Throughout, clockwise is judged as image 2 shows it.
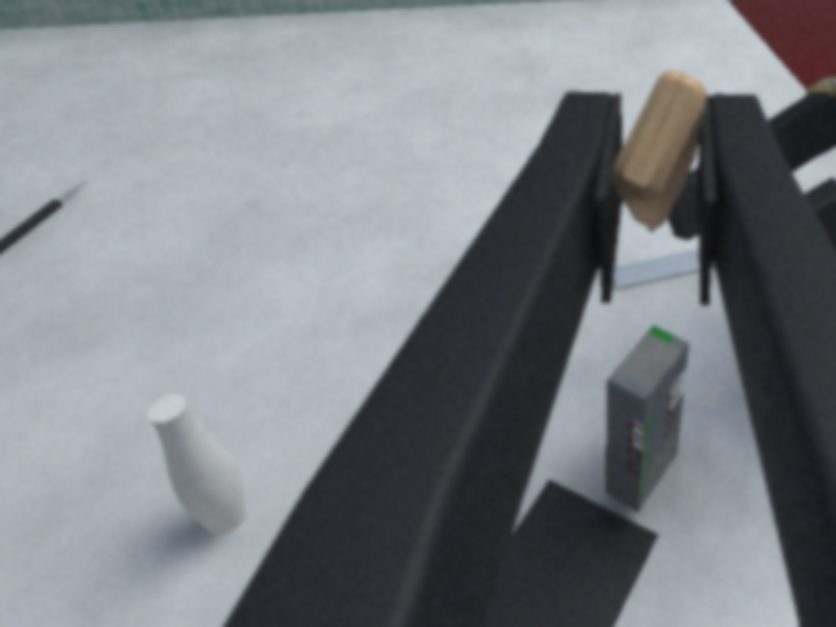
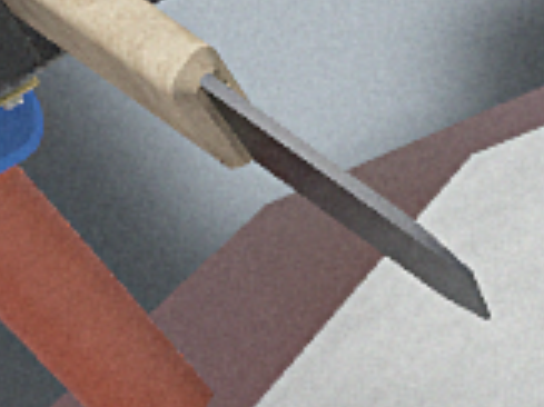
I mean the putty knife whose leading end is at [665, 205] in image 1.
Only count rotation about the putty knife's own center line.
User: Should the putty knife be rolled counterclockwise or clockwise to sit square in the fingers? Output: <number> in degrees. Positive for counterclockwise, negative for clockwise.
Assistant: -24

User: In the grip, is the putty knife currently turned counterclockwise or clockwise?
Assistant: counterclockwise
